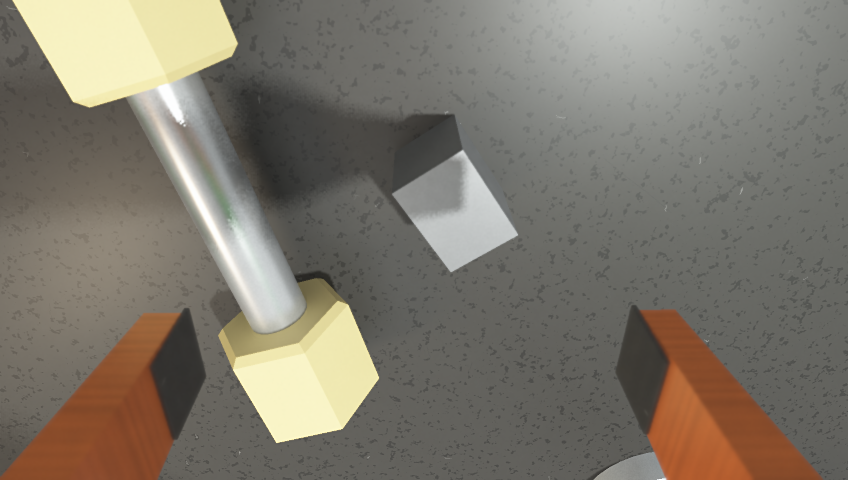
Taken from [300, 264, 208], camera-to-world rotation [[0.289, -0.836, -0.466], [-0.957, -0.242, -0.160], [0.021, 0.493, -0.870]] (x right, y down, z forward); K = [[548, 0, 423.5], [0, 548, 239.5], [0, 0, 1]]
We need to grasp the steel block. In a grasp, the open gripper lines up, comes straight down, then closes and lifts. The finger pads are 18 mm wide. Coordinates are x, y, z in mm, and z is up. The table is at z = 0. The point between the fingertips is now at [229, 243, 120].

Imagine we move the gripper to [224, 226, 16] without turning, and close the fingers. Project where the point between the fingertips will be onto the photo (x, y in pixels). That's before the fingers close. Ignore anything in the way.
[450, 182]

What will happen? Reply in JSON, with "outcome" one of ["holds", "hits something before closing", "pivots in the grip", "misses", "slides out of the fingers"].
{"outcome": "holds"}
